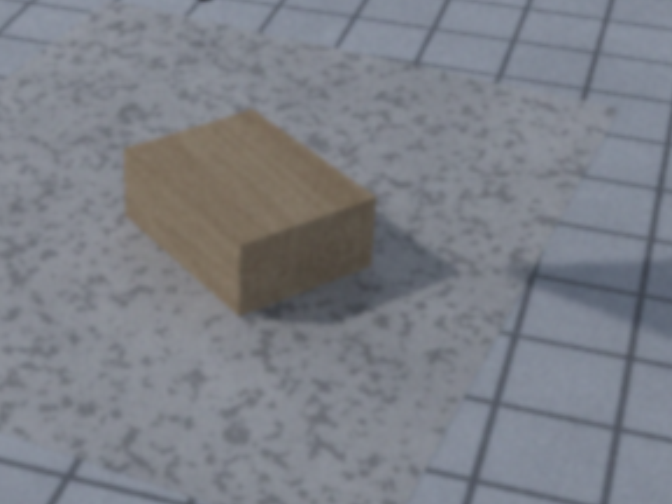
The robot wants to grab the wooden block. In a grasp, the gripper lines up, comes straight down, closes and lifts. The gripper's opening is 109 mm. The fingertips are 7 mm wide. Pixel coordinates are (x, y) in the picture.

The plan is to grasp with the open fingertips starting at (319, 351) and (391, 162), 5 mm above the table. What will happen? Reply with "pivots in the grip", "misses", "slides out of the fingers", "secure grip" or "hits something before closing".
slides out of the fingers
